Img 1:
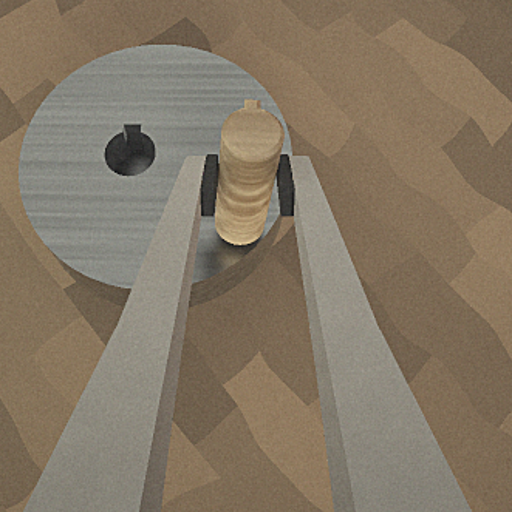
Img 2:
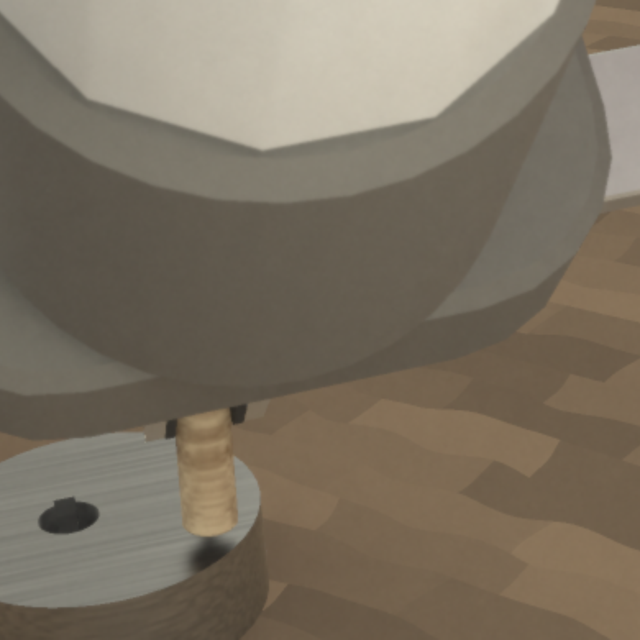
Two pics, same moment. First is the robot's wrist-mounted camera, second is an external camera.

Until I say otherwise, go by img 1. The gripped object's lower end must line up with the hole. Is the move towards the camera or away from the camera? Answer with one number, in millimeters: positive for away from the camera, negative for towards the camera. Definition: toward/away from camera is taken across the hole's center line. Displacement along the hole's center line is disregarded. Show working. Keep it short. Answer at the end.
Img 1: tip at (239, 223), hole at (130, 152)
Img 2: tip at (210, 525), hole at (68, 517)
Let g be the gap along the axis, d the offset away from img 1's camera, and s the offset to the right in img 1
s ≈ 21.3 mm
In img 1 it looks -20.2 mm out along the axis: 0.49 g + 0.86 d - 0.13 s = -20.2
In img 2 it looks -5.8 mm out along the axis: 0.87 g + 0.49 d + 0.1 s = -5.8
Solving: g = 3.4 mm, d = -22.2 mm
Final answer: 22.2
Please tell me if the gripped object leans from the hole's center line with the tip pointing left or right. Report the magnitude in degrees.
left, 3 deg
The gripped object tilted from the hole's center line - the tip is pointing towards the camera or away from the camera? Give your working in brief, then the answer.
Tip at (239, 223)
30 mm back along its center line: (251, 143)
If it were straight, that would be at (243, 156)
The difference has a component of 12.4 px away from the camera
At about 5.35 px/mm, that's 12.4 / 5.35 = 2.3 mm
Its rear end leans asin(2.3 / 30) = 4° that way, so its tip points towards the camera
Final answer: towards
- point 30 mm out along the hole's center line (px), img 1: (109, 76)
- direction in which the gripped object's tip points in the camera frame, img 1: [-0.08, 0.58, 0.81]
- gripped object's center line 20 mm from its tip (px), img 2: (202, 424)
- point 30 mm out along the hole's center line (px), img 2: (48, 376)
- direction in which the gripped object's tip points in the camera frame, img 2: [0.06, 0.97, 0.22]
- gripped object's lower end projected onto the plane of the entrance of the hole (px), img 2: (212, 540)
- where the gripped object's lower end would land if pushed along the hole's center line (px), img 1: (239, 229)
